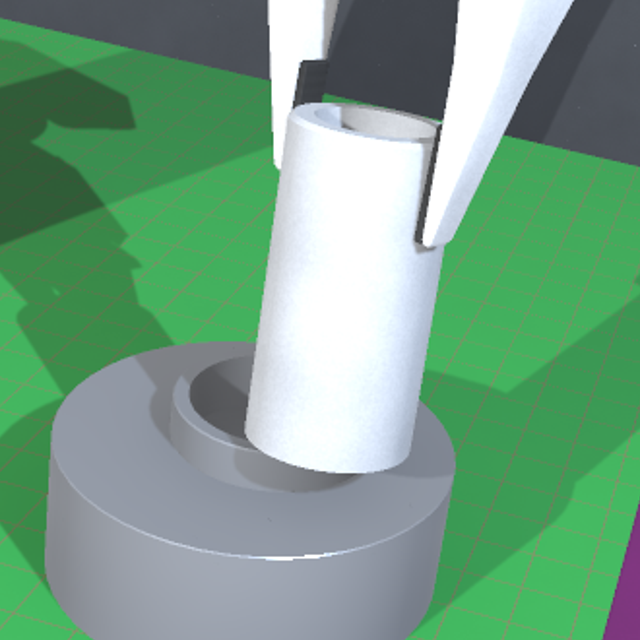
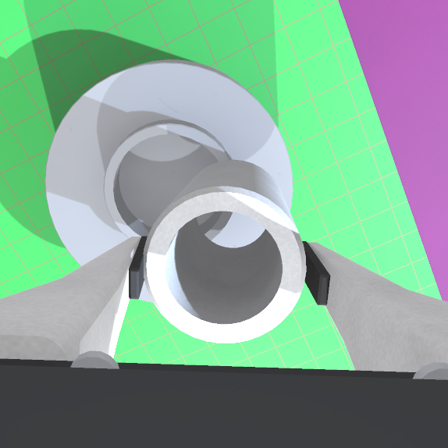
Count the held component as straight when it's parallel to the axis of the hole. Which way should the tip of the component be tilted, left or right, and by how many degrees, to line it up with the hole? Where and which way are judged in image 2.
Left, 5 degrees
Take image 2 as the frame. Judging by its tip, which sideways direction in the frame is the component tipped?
Right
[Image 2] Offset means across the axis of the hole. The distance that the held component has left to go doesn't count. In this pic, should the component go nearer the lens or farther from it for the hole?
Nearer
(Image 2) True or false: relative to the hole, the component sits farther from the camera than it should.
True
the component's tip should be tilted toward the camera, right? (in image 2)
yes
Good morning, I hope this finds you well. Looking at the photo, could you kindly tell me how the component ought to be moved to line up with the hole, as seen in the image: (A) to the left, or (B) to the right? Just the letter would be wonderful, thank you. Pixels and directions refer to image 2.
A
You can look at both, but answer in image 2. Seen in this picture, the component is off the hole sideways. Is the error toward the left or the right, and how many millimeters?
Toward the right, 22.4 mm
